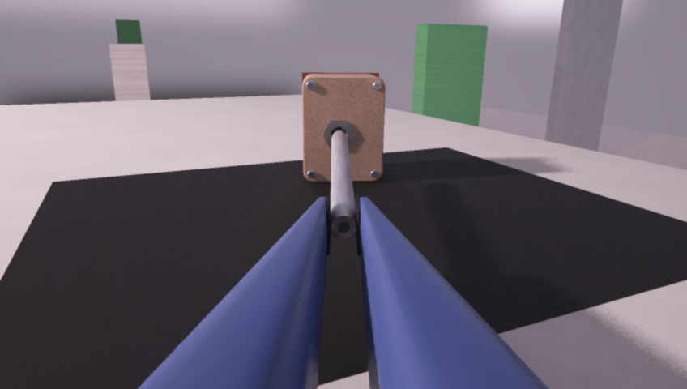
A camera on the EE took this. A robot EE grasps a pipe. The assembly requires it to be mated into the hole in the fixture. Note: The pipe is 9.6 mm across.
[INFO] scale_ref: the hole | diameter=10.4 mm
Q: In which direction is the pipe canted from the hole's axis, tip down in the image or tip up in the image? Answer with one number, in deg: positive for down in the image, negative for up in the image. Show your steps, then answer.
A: Tip at (339, 138)
50 mm back along its center line: (340, 159)
If it were straight, that would be at (344, 155)
The difference has a component of 3.9 px down in the image
At about 1.86 px/mm, that's 3.9 / 1.86 = 2.1 mm
Its back end leans asin(2.1 / 50) = 2° that way, so its tip points up in the image
Answer: -2
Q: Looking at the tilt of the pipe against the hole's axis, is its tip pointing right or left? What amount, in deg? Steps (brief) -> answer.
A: Tip at (339, 138)
50 mm back along its center line: (340, 159)
If it were straight, that would be at (344, 155)
The difference has a component of 4.2 px left
At about 1.9 px/mm, that's 4.2 / 1.9 = 2.2 mm
Its back end leans asin(2.2 / 50) = 3° that way, so its tip points right
Answer: Right, 3°
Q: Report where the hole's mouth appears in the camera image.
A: (338, 135)
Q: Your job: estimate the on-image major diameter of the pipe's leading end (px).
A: 15 px
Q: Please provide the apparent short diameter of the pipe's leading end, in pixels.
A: 15 px
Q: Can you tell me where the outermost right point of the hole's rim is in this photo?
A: (346, 135)
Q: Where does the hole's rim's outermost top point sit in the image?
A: (338, 127)
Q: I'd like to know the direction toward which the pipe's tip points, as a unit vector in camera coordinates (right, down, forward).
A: [-0.02, -0.33, 0.94]
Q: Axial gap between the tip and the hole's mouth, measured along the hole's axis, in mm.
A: Can't tell exactly when looking along the axis: about 0 to 31 mm. A side view would settle it.
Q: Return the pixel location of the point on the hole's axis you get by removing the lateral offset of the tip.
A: (339, 139)
